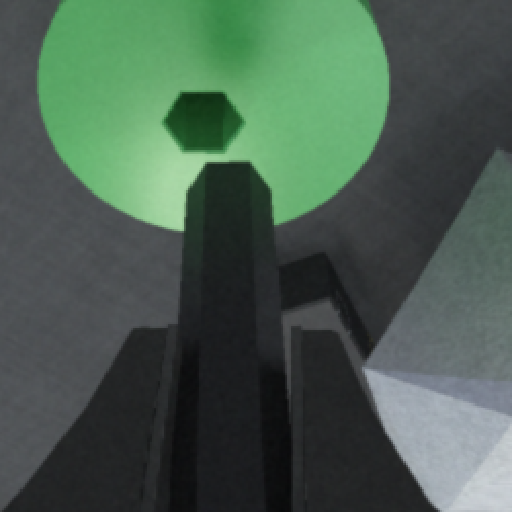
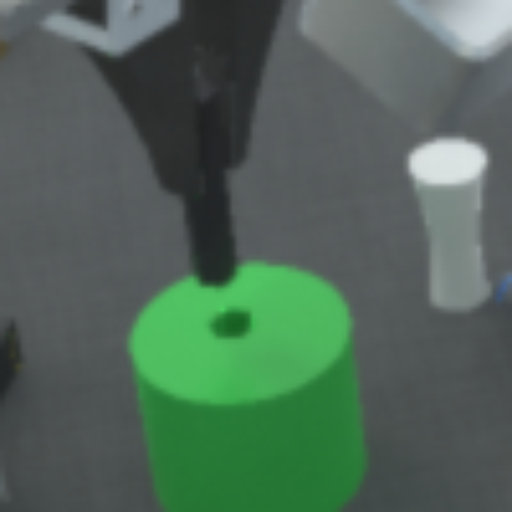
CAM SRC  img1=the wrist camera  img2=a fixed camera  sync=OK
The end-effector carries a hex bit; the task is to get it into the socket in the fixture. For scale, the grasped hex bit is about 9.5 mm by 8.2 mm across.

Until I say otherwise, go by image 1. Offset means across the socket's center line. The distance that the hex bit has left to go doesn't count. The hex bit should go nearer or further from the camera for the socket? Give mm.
Further, 0.7 mm.

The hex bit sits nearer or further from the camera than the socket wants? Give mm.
Nearer, 0.7 mm.
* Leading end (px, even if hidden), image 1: (229,188)
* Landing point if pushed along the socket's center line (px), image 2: (224,332)
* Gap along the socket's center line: 14.1 mm
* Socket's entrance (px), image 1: (203,122)
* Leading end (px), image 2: (215,276)

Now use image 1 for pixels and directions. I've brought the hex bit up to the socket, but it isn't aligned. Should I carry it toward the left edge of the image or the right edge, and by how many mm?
The left edge, 3.2 mm

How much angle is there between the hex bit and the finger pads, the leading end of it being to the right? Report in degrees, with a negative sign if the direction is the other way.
-4
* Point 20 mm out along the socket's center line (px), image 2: (220,243)

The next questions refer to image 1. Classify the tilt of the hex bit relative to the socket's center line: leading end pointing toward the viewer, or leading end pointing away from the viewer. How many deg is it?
Away, 1°
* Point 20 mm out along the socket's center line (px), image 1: (198,226)
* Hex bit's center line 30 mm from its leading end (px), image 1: (231,401)
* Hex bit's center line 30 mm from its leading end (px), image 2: (200,154)
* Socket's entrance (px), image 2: (232,322)
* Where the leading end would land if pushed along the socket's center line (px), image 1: (228,118)

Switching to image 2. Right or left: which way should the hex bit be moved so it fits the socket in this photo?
right

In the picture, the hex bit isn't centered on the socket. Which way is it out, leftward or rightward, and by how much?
Leftward, 1.9 mm
